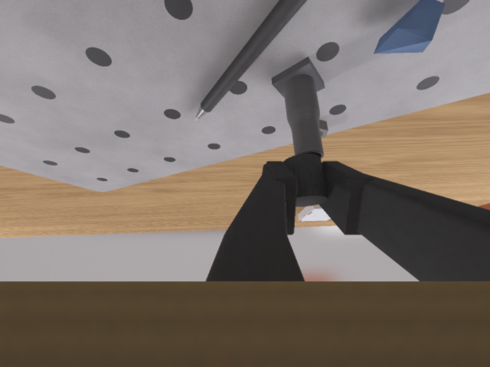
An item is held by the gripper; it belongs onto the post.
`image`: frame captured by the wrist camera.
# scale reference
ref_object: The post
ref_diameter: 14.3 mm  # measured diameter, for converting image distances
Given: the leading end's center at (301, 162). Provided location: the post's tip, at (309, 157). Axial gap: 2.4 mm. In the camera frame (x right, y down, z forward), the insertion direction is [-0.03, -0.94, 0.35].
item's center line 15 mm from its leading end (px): (305, 190)
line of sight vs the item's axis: 66 deg
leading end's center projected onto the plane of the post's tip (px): (300, 158)
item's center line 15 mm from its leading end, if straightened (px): (304, 190)

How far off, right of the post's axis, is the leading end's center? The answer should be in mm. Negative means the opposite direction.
-4

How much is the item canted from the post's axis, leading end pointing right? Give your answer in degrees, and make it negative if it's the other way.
0
